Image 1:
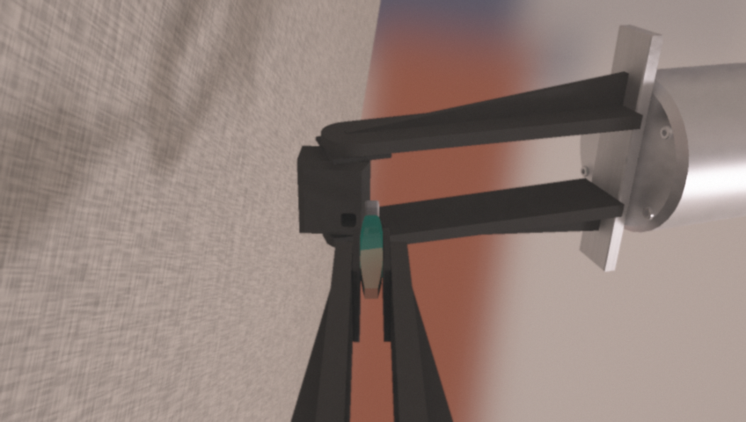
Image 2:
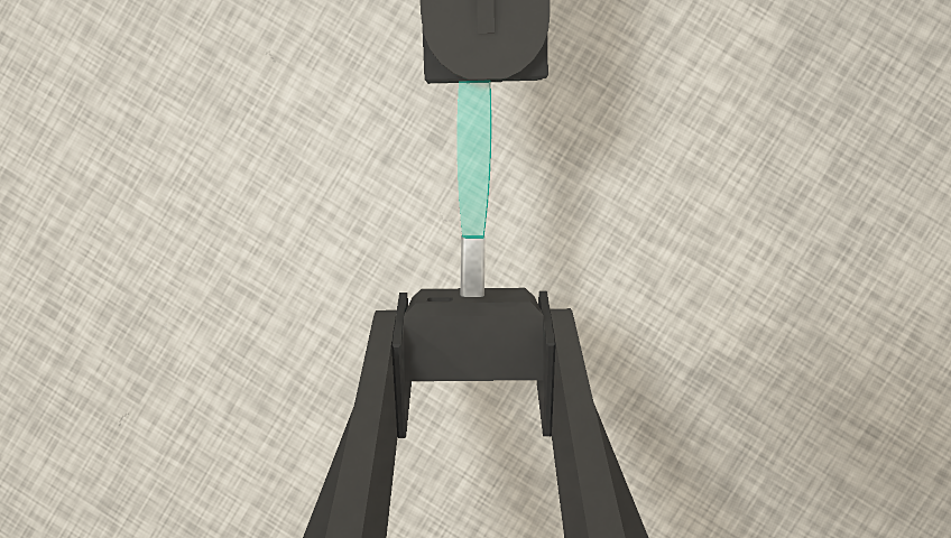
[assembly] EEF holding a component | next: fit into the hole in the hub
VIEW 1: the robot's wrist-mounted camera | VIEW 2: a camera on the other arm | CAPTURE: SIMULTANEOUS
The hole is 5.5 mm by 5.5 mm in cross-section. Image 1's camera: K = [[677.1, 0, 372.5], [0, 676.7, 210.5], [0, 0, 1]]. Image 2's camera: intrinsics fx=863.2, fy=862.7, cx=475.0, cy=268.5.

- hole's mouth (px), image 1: x=348, y=220
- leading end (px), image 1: x=371, y=206
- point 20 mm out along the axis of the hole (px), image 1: x=343, y=248
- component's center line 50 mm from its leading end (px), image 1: x=371, y=283
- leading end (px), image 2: x=472, y=294
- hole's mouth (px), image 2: x=440, y=299
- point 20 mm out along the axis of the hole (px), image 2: x=438, y=204
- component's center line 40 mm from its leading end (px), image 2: x=474, y=93
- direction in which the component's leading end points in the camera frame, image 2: [-0.01, 0.99, 0.17]
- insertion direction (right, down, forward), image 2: [0.01, 0.99, 0.13]
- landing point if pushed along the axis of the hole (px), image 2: x=472, y=305
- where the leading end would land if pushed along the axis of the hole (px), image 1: x=372, y=203
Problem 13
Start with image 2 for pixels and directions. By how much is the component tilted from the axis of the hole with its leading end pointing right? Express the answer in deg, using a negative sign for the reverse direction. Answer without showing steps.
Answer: -1
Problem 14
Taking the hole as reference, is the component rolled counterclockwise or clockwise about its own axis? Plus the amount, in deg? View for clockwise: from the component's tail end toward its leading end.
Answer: counterclockwise, 1 degree
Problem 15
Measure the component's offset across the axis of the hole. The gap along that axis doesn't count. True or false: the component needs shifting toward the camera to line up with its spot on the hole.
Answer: False
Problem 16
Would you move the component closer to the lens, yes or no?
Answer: No
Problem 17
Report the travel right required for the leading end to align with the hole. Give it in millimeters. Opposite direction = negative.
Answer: -6.7
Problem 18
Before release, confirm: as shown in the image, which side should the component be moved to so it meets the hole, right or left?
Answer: Left
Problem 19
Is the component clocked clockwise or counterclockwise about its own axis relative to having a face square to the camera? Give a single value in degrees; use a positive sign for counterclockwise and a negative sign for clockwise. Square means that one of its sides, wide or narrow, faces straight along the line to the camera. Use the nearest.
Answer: 1
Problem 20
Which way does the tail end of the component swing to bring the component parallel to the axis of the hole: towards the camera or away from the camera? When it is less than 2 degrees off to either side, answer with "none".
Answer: away
